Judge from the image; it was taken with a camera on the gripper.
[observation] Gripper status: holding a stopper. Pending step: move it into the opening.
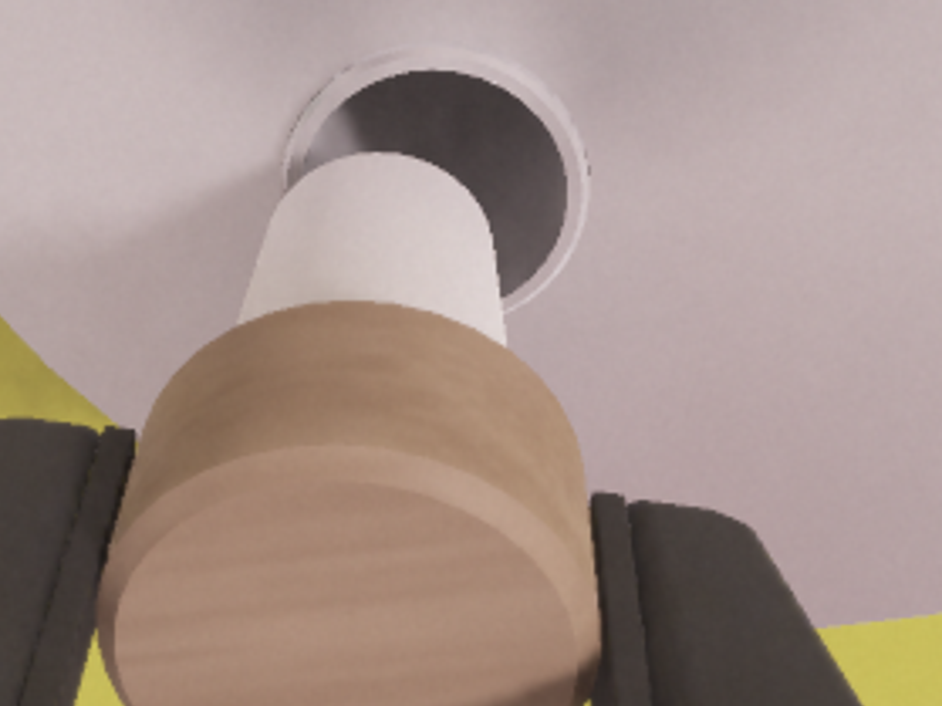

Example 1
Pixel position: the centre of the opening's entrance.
[431, 198]
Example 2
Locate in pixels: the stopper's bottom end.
[378, 257]
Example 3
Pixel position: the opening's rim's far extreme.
[410, 313]
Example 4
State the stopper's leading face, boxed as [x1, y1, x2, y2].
[265, 153, 493, 353]
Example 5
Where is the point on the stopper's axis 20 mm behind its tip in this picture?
[360, 453]
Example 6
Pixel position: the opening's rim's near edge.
[455, 71]
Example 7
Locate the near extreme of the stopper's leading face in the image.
[395, 154]
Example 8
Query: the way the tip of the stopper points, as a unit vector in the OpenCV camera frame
[0.11, -0.60, 0.79]
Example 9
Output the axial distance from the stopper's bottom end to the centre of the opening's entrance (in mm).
2.8
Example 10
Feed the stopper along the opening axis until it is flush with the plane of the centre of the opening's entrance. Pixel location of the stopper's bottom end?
[382, 236]
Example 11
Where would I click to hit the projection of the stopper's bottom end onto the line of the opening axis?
[428, 219]
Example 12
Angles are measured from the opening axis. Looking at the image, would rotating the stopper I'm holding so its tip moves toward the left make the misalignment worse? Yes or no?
Yes
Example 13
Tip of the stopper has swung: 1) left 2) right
1
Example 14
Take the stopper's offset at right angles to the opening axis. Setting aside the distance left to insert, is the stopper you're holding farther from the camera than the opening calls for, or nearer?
Farther
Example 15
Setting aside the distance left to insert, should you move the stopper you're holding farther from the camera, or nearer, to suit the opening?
Nearer
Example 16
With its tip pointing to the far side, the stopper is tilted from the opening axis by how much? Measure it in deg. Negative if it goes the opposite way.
-1.3
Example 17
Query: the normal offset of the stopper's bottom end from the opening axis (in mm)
4.0
